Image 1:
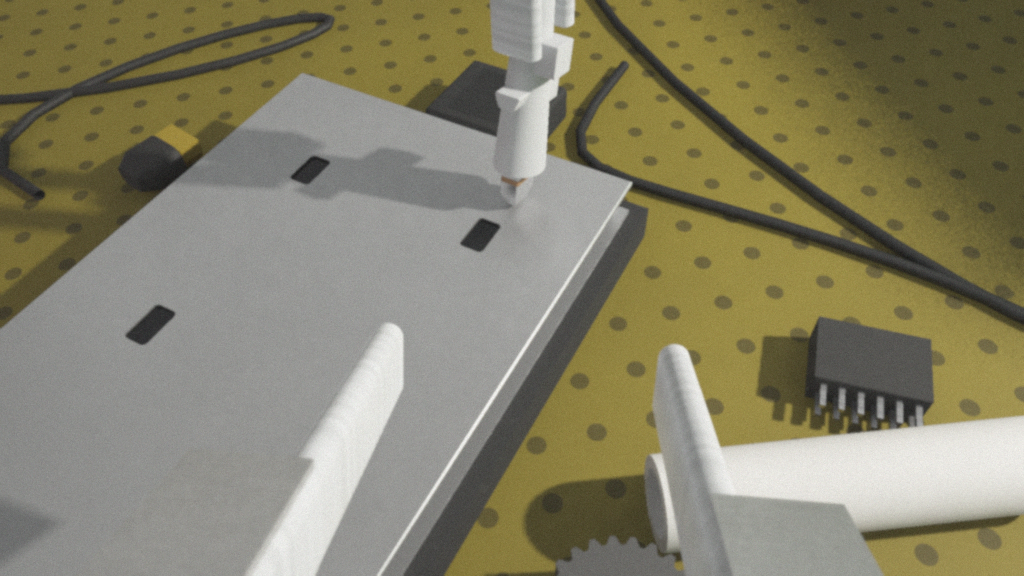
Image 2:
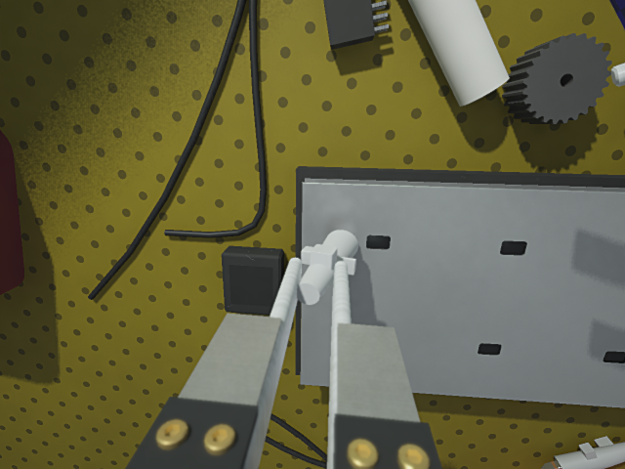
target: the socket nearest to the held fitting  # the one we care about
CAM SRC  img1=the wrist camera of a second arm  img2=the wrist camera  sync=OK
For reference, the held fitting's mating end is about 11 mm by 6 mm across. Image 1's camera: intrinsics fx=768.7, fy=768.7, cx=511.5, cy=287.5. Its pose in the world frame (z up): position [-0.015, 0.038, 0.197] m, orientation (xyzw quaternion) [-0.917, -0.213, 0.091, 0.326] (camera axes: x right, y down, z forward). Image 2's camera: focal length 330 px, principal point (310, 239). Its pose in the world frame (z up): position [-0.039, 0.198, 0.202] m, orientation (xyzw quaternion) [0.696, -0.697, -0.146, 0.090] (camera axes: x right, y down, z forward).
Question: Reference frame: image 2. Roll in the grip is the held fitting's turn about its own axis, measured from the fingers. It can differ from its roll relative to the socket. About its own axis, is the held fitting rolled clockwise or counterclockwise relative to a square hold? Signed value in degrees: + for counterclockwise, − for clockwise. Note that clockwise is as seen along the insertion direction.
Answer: 0.0
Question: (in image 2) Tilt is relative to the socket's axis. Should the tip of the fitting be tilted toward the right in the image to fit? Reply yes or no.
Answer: no
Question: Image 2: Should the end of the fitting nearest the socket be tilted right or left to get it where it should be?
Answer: left
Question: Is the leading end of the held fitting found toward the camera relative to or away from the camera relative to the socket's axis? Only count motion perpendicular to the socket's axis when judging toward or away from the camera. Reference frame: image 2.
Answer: toward
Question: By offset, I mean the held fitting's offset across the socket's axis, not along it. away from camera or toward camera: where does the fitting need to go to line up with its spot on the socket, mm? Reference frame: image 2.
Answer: away from camera, 7 mm
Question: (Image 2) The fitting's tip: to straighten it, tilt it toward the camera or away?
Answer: Toward, by 3.9°.
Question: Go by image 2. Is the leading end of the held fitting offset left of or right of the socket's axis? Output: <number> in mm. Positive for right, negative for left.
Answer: -16
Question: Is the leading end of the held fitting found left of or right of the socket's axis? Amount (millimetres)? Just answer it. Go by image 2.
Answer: 16 mm left
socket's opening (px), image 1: (480, 234)
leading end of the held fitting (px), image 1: (515, 199)
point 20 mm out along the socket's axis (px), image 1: (476, 186)
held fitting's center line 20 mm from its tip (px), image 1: (521, 142)
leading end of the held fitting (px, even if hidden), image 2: (346, 237)
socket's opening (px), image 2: (378, 242)
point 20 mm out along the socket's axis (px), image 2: (382, 256)
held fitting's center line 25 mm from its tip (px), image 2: (336, 252)
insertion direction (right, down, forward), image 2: [0.08, -0.33, 0.94]
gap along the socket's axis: 1 mm
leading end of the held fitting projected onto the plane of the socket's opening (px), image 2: (346, 236)
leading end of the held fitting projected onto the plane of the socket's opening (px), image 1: (515, 201)
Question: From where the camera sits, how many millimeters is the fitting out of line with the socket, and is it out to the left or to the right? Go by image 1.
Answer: 11 mm, to the right
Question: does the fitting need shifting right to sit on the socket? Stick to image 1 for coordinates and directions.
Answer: no
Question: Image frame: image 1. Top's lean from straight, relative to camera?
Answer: 11.1° away from the camera.
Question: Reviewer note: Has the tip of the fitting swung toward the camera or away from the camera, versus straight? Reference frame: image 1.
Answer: The tip has swung 11.1° toward the camera.
